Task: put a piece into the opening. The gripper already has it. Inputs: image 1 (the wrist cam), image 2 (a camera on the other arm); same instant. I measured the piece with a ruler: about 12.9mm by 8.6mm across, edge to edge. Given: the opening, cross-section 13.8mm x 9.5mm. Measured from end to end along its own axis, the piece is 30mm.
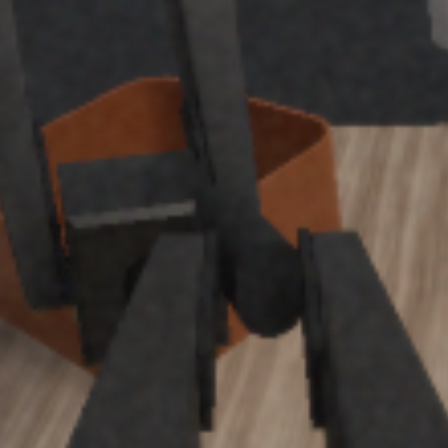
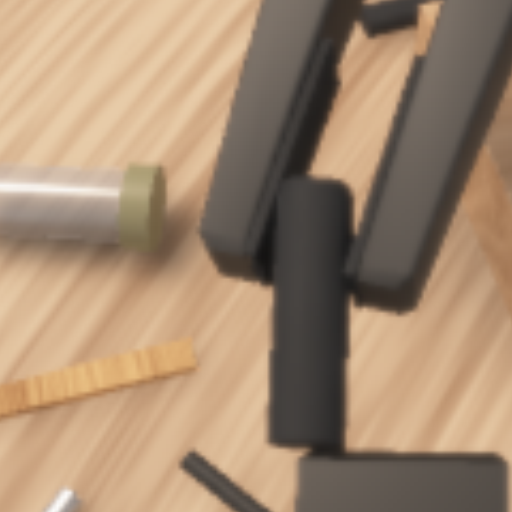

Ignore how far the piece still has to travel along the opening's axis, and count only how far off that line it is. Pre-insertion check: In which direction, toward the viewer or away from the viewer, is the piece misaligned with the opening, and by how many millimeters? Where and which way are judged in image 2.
Toward the viewer, 9.4 mm

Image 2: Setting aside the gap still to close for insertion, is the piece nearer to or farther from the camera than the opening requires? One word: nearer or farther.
nearer

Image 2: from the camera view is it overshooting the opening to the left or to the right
to the left

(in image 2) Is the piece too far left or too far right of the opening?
left

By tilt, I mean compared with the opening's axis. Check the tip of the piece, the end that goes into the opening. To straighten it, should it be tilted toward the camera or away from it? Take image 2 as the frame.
Toward the camera

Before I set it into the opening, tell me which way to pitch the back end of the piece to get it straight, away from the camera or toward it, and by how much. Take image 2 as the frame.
Away from the camera by 7°
